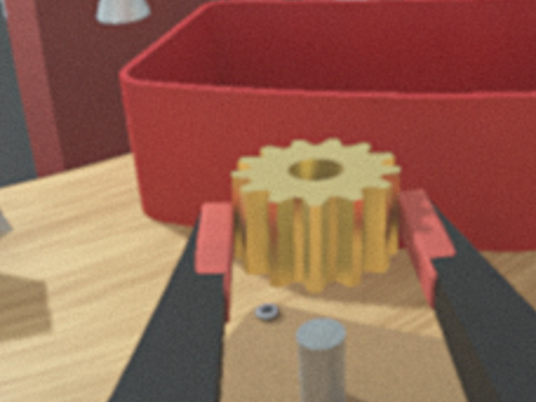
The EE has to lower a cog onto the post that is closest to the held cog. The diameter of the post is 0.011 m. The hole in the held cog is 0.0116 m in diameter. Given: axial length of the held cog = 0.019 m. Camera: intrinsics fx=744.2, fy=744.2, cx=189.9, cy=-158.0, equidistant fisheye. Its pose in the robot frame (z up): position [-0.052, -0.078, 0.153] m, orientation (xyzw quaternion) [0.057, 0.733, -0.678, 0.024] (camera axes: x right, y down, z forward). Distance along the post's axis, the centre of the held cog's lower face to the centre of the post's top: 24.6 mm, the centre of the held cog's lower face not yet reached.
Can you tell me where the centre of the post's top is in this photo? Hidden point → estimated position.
[320, 333]
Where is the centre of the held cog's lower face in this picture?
[316, 250]
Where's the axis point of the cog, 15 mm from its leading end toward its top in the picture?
[316, 188]
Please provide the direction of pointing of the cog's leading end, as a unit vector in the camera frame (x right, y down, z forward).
[0.05, 1.00, -0.04]
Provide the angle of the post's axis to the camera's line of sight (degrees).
47 degrees
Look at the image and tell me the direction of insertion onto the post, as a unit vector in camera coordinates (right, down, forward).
[0.11, 0.99, 0.08]
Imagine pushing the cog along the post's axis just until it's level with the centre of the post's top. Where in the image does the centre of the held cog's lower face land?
[320, 331]
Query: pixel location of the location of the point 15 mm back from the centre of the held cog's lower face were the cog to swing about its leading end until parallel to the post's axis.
[312, 193]
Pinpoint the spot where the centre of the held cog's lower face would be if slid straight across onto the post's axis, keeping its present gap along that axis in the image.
[316, 252]
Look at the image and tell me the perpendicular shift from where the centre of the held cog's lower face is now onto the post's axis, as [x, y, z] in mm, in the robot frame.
[0.0, 0.7, 0.0]
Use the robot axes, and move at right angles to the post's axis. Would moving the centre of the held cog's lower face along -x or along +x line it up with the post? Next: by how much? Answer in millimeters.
0 mm
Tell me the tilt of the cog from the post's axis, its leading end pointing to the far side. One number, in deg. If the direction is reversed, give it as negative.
-7
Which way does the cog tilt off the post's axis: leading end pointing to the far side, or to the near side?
near side
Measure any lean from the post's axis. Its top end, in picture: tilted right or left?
right
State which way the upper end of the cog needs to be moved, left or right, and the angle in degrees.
Left, 3 degrees
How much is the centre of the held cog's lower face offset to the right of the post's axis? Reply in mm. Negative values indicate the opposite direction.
0
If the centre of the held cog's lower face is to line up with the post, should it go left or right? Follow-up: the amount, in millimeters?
0 mm
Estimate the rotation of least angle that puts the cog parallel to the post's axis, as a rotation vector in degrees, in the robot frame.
[-6, 4, 0]
